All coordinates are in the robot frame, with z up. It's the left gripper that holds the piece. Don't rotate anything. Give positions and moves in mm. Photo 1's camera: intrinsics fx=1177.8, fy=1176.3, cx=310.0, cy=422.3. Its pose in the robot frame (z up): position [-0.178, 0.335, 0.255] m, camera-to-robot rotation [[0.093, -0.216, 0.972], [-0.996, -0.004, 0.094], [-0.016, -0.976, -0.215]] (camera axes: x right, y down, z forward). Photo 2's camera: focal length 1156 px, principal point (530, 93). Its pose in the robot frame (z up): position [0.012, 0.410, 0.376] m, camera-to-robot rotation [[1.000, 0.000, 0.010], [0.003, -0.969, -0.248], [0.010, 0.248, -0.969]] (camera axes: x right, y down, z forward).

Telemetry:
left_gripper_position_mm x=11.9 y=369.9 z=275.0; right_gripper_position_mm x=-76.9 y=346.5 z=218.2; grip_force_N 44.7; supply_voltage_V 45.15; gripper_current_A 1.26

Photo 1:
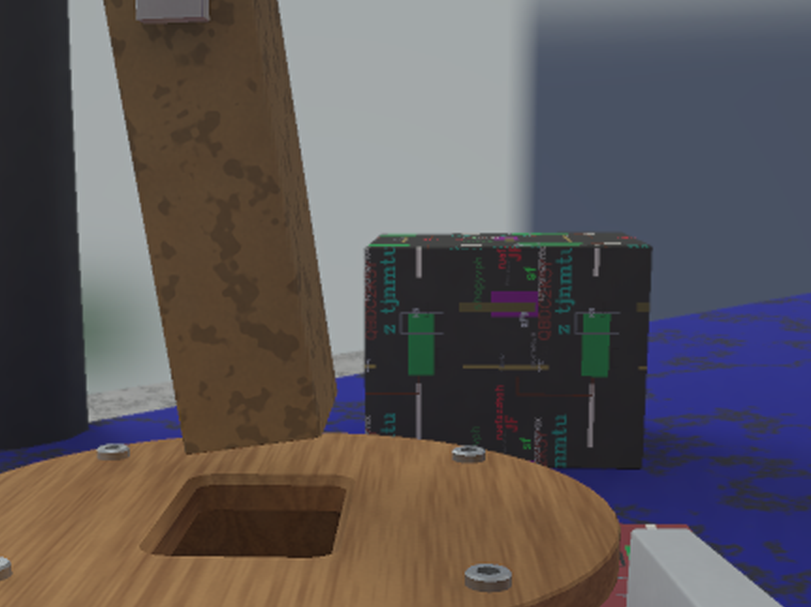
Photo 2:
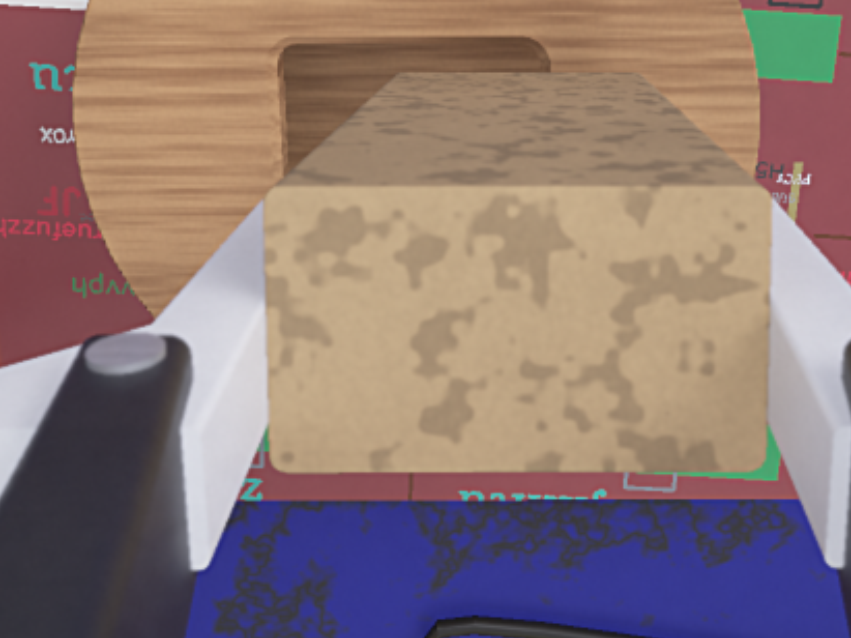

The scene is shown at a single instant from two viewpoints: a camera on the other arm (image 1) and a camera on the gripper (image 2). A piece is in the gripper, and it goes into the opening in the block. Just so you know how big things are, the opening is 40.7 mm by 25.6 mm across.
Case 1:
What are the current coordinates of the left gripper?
x=11.9 y=369.9 z=275.0
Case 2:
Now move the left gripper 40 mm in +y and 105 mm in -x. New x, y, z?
x=-93.1 y=409.9 z=275.0
